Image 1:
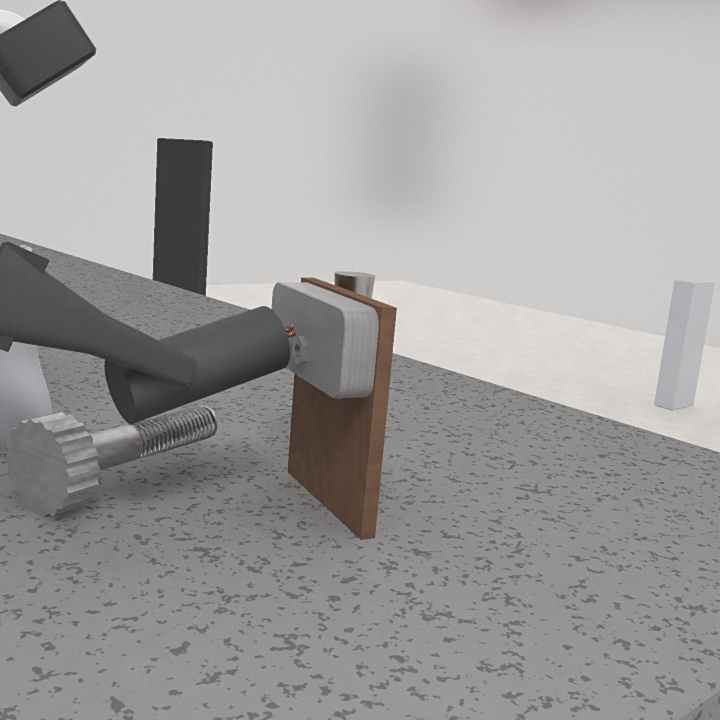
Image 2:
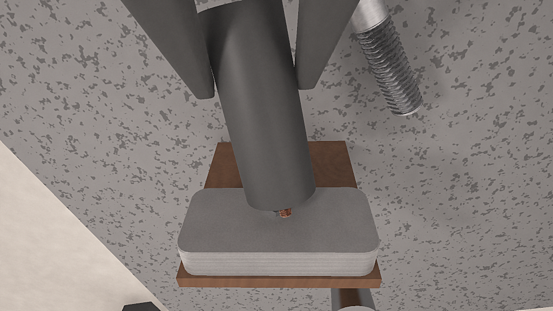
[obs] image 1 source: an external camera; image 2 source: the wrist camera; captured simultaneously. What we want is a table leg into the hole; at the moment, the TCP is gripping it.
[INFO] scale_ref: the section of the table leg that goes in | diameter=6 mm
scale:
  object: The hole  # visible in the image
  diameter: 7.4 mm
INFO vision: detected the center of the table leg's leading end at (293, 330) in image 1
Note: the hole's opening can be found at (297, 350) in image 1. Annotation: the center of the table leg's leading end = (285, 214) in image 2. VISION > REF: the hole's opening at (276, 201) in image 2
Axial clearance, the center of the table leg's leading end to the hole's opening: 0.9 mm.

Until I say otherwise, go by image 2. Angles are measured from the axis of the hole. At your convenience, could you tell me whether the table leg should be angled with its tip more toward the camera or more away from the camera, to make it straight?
Away

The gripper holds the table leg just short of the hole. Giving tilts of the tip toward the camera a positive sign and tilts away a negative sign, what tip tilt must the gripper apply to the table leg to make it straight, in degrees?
-15°

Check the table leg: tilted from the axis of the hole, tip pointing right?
Yes

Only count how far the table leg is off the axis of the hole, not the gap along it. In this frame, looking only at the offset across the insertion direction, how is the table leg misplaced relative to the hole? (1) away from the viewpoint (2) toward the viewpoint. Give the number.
2

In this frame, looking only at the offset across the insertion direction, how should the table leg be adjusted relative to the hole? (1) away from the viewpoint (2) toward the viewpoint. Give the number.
1
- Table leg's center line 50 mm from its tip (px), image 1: (205, 360)
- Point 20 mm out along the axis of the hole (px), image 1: (259, 351)
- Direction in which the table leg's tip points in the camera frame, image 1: [0.79, -0.31, 0.53]
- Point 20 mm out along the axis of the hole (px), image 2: (274, 171)
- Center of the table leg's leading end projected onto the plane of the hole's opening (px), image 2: (286, 215)
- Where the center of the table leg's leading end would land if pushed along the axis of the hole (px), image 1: (294, 330)
